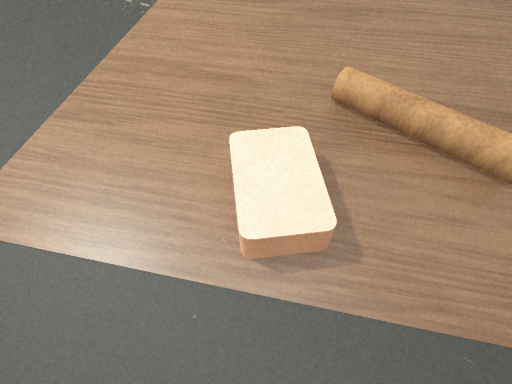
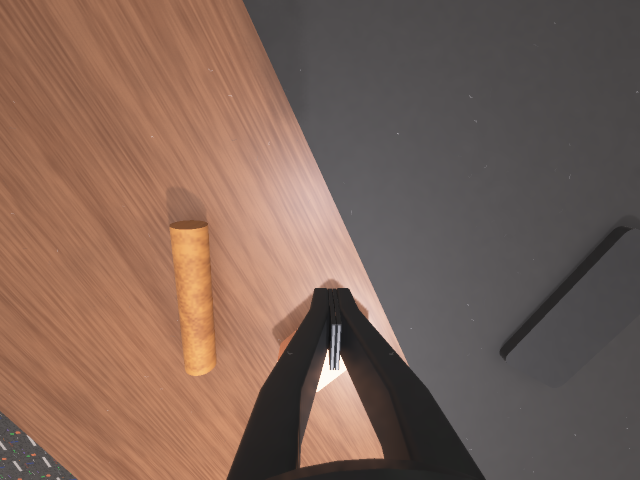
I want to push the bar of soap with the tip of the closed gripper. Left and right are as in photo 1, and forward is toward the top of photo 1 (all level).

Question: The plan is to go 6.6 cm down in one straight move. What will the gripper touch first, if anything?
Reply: Nothing
